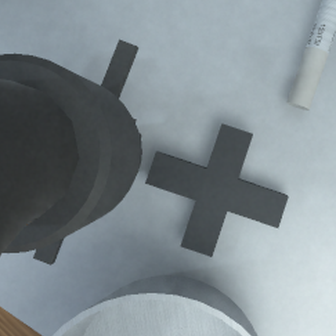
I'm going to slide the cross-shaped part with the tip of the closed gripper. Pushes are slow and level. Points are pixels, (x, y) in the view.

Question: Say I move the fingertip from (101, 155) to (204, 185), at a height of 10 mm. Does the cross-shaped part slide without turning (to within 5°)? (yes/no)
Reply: yes

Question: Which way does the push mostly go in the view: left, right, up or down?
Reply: right
